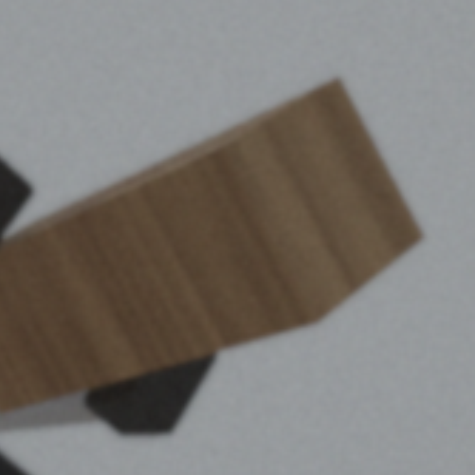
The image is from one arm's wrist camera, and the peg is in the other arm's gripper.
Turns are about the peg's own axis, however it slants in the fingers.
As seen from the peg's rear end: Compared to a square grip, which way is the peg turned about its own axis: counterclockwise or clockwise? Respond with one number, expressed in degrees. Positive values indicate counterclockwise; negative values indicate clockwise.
22.8

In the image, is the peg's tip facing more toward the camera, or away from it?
Toward
